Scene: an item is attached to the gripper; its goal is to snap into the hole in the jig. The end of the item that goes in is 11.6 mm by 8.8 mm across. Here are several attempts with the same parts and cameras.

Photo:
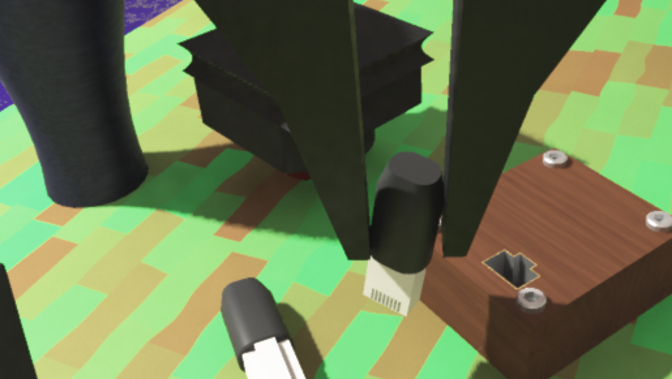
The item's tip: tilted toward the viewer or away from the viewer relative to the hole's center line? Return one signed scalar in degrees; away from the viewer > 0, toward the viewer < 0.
5

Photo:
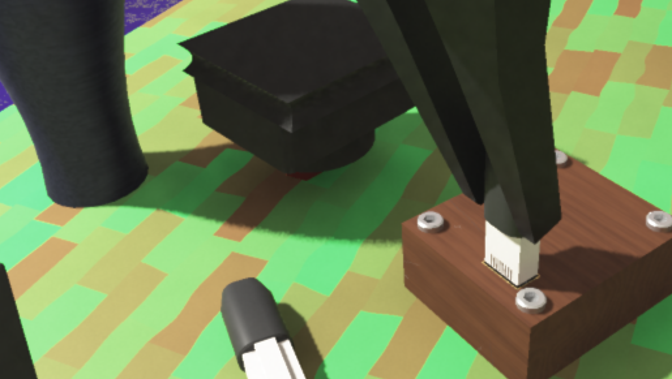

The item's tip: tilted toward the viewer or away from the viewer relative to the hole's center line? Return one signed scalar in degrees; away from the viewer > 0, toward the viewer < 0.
0

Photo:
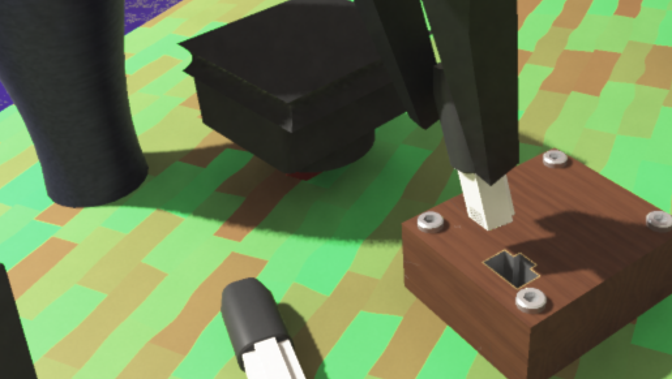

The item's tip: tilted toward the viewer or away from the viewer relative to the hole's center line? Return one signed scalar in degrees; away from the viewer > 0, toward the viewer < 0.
-14

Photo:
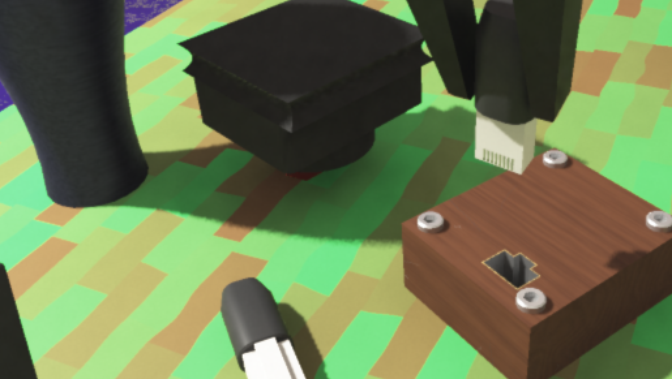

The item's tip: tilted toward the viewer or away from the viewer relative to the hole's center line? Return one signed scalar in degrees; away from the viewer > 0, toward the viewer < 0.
8

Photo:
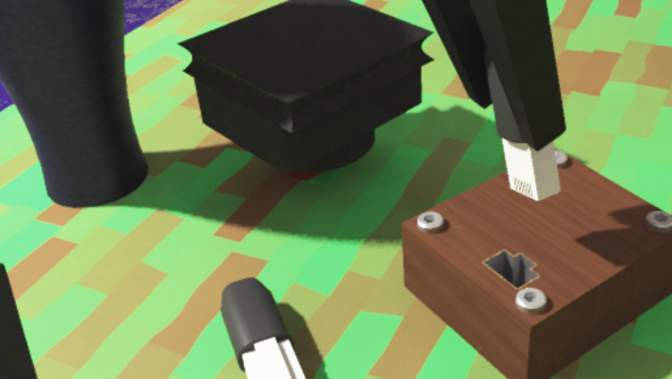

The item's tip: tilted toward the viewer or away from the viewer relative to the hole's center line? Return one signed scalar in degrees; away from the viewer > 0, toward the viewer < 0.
-12
